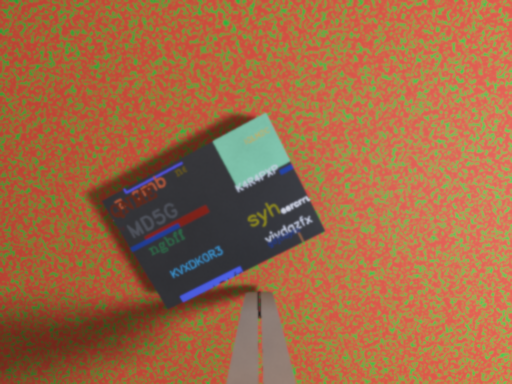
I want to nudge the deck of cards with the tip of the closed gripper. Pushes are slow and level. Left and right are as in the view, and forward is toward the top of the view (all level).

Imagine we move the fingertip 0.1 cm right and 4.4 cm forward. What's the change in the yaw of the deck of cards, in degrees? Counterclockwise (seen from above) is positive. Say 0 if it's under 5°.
24

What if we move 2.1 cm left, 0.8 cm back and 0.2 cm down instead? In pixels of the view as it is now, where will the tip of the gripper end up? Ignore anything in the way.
(219, 307)
